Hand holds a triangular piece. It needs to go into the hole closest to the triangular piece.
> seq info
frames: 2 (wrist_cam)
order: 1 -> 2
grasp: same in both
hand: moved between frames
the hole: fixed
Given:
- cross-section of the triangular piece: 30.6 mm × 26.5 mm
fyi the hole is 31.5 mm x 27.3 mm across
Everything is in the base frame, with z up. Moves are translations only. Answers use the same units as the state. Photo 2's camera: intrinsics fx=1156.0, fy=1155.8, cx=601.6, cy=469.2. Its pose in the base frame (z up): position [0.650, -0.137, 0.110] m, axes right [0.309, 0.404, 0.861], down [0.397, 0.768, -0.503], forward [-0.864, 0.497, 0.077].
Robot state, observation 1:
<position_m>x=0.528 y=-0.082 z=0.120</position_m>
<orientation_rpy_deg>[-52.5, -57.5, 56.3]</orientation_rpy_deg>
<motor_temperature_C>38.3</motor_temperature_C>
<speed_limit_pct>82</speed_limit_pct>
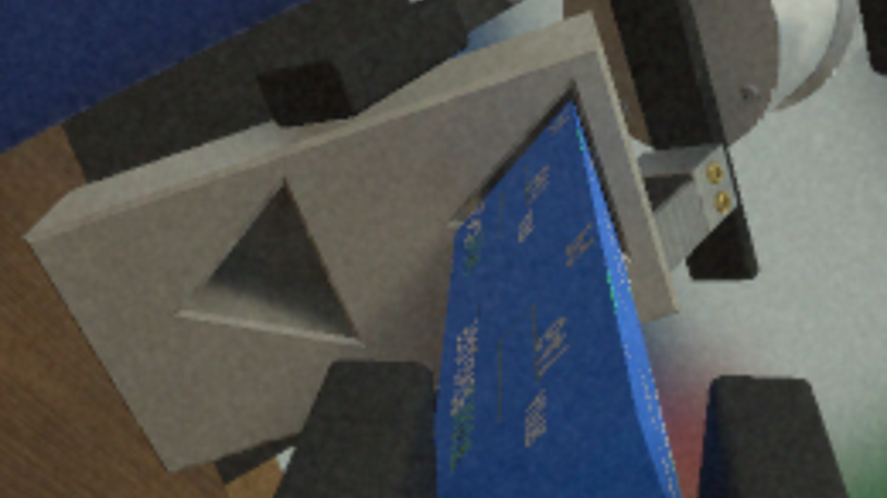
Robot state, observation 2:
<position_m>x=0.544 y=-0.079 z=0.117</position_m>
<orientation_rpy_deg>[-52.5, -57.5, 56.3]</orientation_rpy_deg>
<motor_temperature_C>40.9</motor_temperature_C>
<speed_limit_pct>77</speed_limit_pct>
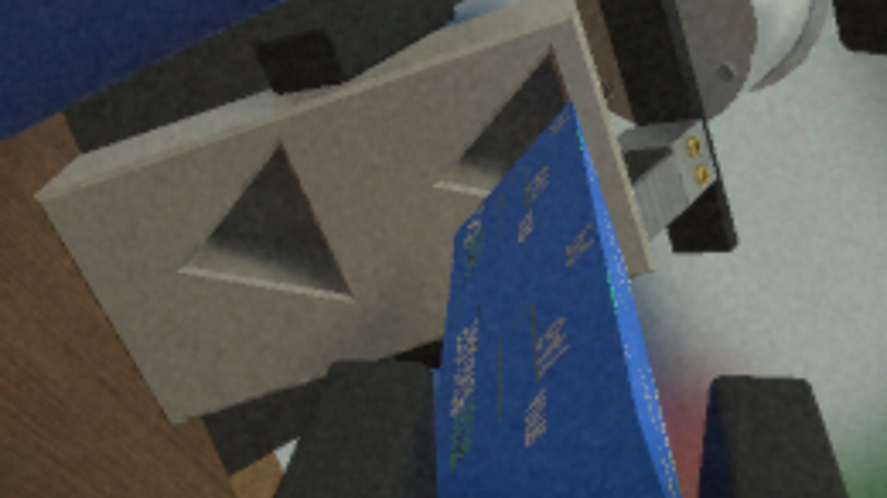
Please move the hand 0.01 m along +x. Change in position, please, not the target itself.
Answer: x=0.010 y=0.000 z=0.000
